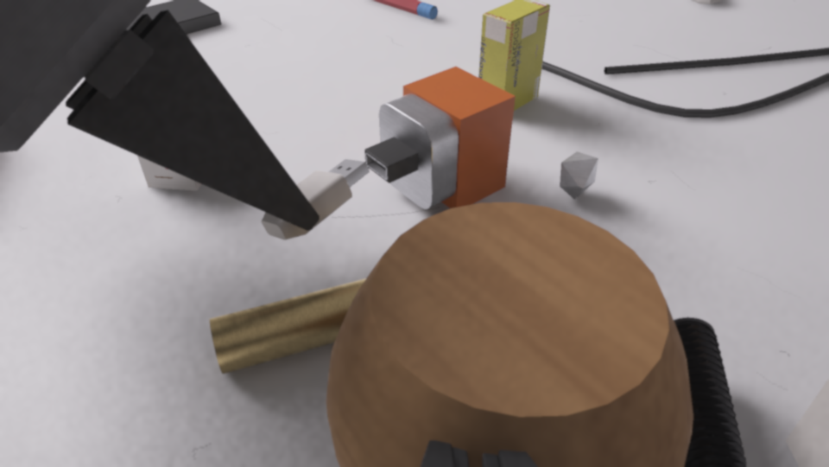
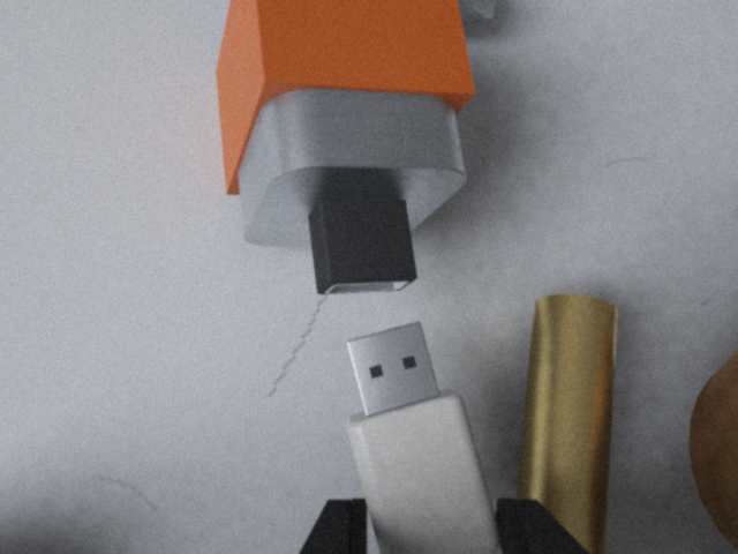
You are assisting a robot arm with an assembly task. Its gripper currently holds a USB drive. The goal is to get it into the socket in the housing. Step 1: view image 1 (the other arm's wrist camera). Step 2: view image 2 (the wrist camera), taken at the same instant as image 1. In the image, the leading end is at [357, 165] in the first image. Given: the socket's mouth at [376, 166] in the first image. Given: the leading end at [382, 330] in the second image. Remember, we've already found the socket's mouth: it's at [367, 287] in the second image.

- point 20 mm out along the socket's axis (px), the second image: [383, 409]
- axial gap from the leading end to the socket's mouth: 8.1 mm
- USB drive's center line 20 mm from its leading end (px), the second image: [415, 455]
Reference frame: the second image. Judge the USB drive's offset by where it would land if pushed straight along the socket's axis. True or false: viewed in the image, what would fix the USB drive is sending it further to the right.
False
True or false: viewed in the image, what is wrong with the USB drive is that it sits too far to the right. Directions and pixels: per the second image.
True
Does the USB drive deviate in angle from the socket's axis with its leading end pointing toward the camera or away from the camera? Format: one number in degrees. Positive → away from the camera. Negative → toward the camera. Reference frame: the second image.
-11
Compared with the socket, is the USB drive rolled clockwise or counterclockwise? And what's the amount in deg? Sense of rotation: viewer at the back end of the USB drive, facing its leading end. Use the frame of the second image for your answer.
18° counterclockwise
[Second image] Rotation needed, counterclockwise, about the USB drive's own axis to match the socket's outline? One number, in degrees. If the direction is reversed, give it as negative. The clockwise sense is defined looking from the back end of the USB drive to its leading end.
-18
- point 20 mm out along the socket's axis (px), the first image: [331, 186]
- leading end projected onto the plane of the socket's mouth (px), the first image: [375, 157]
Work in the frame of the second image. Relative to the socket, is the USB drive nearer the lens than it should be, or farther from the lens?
Nearer
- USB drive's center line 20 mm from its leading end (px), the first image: [317, 195]
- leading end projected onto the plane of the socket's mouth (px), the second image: [375, 281]
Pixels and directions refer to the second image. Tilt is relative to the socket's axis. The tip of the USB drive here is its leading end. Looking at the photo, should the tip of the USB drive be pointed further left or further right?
It should be pointed further right.
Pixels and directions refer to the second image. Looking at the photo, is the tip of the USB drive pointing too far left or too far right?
It's pointing too far left.
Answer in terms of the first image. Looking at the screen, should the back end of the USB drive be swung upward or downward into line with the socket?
upward
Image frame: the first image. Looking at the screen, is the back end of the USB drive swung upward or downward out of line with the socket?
downward
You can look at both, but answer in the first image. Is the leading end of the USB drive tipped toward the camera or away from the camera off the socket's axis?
away
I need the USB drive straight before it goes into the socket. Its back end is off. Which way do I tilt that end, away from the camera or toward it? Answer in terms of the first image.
Away from the camera.
